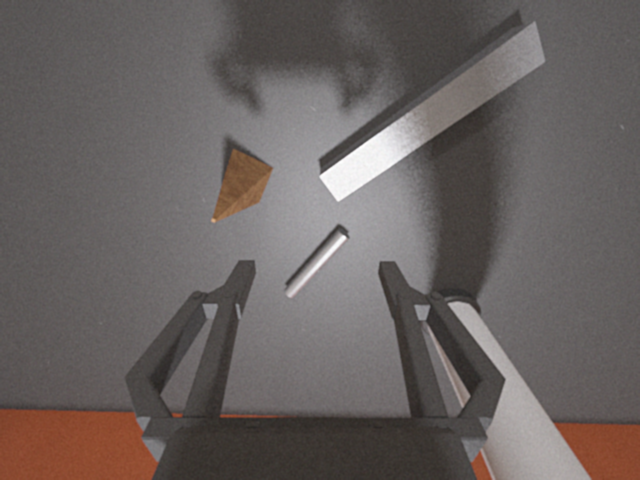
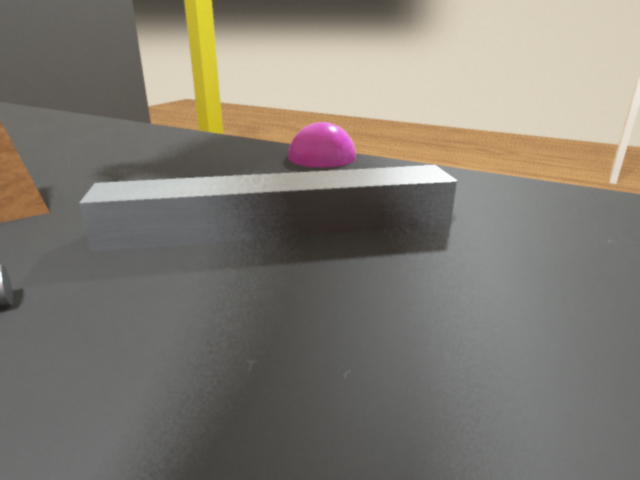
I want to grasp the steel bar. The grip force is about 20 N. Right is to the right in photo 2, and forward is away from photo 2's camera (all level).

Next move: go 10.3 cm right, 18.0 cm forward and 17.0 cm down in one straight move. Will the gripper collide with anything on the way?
Yes.
